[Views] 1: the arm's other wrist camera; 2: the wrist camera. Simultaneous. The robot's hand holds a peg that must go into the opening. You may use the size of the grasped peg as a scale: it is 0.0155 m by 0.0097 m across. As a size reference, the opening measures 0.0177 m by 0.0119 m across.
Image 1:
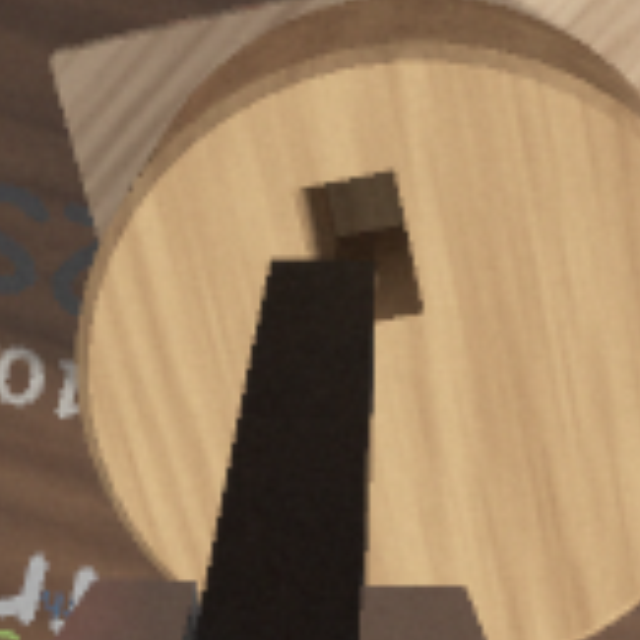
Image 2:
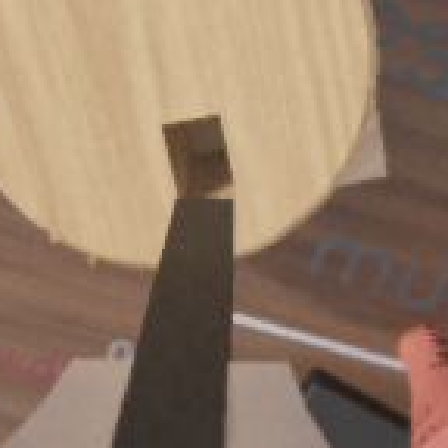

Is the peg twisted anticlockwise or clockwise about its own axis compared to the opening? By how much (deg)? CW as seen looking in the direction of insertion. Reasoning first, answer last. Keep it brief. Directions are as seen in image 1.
Across its tip, its midline runs from [279, 332] to [367, 334]
Matched to the opening, that would run from [280, 341] to [366, 325]
So it's rolled about 13° clockwise
Final answer: clockwise, 13 deg
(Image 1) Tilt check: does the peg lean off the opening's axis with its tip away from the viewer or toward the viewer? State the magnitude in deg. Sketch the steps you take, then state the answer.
If it were straight, the peg would be seen about 21° from end-on
It's seen about 24° from end-on
Its rear end leans 24 - 21 = 3° away from the viewer, so its tip points toward the viewer
Final answer: toward, 3 deg
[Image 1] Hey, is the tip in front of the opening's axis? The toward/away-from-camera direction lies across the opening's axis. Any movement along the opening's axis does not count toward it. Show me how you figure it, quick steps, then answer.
Image 1: tip at [323, 333], opening at [359, 252]
Image 2: tip at [205, 241], opening at [200, 162]
Let g be the gap along the axis, d the offset away from image 1's camera, and s the offset to the right in image 1
s ≈ -2.9 mm
In image 1 it looks 7.9 mm out along the axis: 0.3 g + 0.95 d + 0.02 s = 7.9
In image 2 it looks 12.8 mm out along the axis: 0.3 g - 0.95 d + 0.07 s = 12.8
Solving: g = 34.9 mm, d = -2.7 mm
Final answer: yes
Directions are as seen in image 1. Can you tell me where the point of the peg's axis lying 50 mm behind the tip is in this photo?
[290, 634]
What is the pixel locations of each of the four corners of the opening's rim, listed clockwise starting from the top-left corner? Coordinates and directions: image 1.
[292, 190], [394, 169], [424, 312], [325, 332]
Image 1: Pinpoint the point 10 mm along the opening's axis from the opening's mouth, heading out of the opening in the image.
[357, 279]
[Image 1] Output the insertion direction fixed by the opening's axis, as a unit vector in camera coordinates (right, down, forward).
[0.00, -0.41, 0.91]
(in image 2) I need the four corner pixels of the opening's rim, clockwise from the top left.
[160, 125], [219, 113], [238, 197], [181, 208]
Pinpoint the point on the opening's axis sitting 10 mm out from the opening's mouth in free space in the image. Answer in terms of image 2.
[197, 177]
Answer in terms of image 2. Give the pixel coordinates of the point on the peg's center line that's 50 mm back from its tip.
[187, 380]
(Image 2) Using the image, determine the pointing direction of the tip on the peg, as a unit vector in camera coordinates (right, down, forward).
[0.00, -0.36, 0.93]
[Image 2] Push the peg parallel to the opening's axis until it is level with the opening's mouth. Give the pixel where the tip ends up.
[213, 176]
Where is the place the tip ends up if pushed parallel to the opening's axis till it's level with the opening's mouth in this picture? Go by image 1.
[336, 226]
